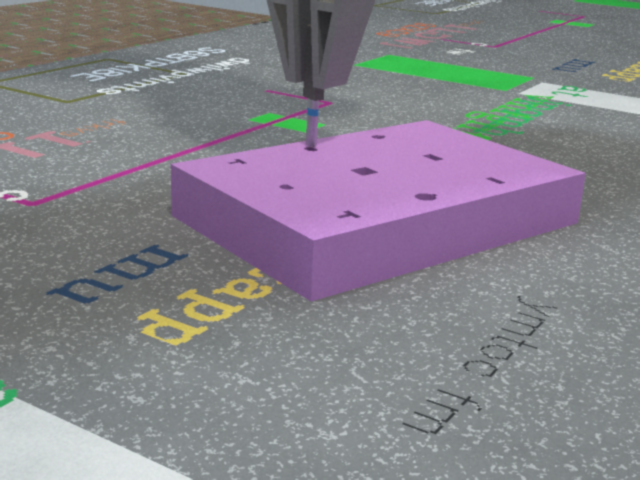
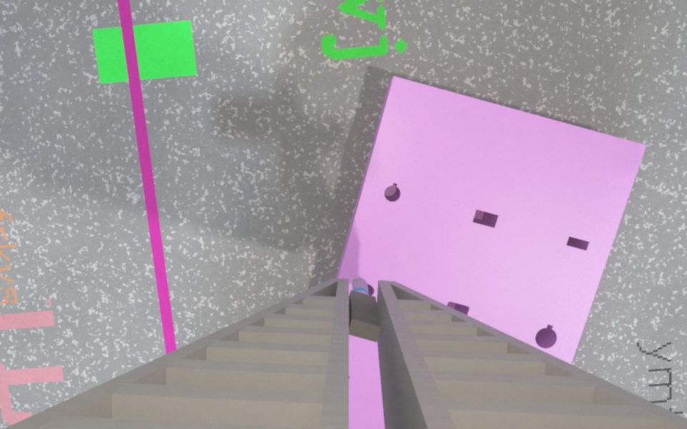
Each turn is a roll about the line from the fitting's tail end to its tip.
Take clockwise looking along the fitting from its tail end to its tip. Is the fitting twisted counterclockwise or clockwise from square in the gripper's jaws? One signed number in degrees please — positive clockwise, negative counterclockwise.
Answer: 14

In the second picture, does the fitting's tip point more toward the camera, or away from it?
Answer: Away
